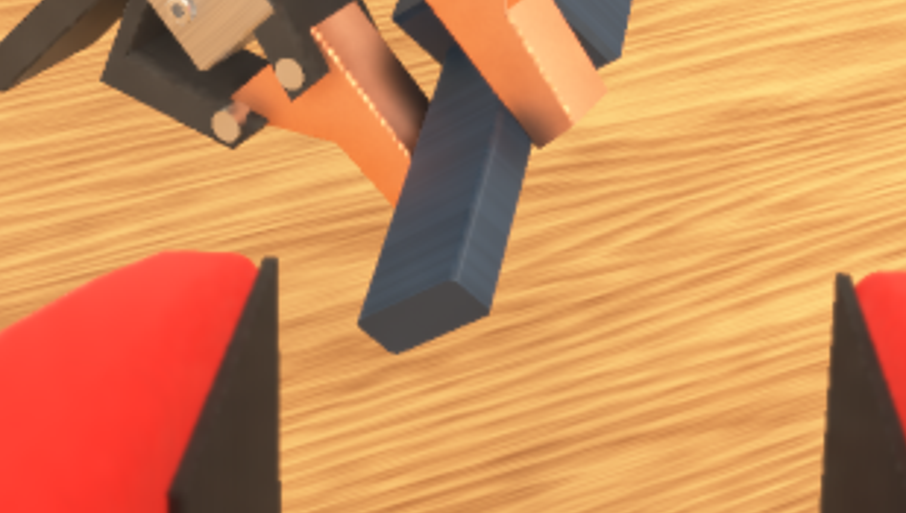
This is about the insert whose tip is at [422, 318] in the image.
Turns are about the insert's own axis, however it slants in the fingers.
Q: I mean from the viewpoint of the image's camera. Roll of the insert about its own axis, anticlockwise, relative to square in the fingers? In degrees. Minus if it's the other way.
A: -6.5
